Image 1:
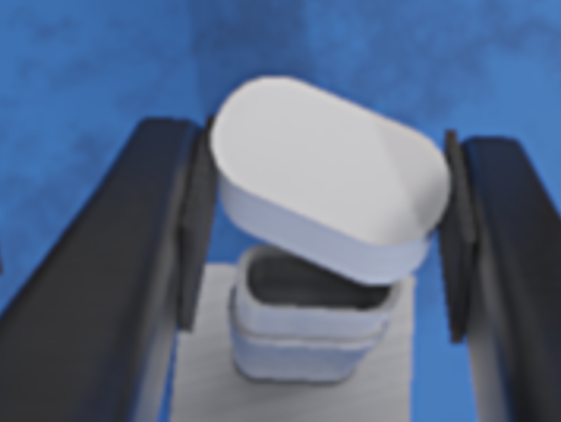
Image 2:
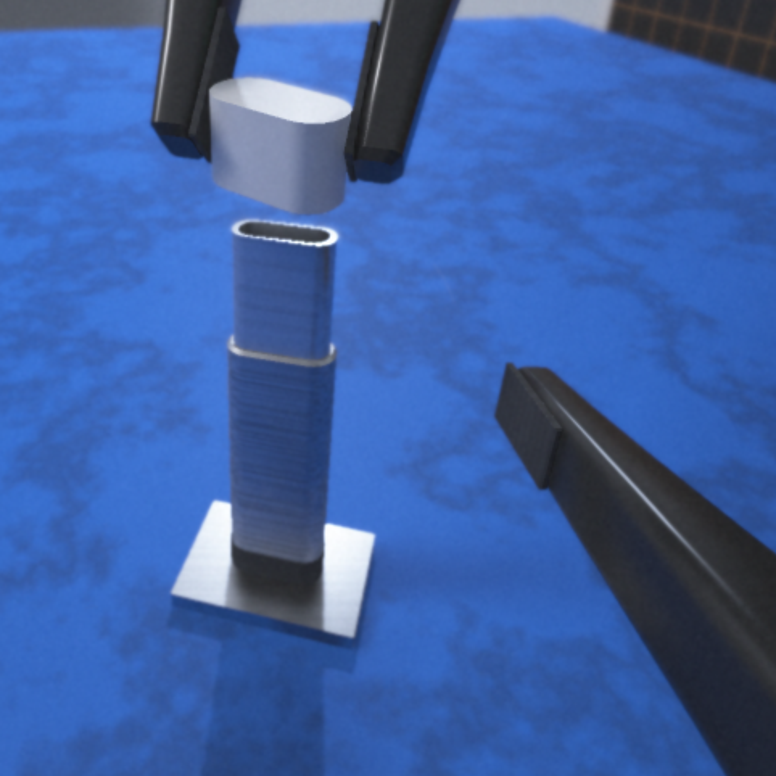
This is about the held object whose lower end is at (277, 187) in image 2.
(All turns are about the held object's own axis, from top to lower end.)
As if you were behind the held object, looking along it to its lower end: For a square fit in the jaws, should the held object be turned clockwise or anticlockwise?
Anticlockwise

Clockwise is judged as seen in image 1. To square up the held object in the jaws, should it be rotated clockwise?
No

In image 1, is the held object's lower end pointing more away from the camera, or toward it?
Away
